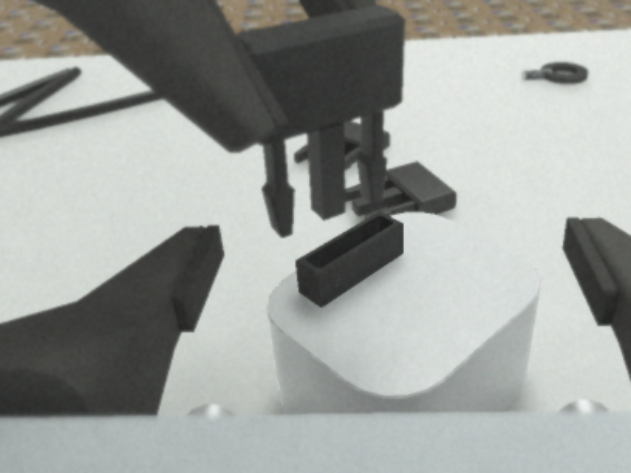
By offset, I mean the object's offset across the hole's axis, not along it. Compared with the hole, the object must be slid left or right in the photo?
Right
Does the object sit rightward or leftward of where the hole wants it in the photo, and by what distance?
Leftward, 3.9 mm
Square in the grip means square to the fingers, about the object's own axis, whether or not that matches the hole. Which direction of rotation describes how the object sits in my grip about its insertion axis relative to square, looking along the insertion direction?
Clockwise
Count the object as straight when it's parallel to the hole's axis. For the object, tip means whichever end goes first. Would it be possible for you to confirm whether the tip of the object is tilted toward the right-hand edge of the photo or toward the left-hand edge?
It is tilted toward the left-hand edge.
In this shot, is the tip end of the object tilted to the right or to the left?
It's tilted to the left.
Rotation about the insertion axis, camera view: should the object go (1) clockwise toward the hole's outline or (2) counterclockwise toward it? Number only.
2
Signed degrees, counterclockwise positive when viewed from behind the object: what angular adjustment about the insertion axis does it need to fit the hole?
+11
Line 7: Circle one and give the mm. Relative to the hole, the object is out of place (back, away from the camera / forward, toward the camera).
Forward, toward the camera, 20.0 mm
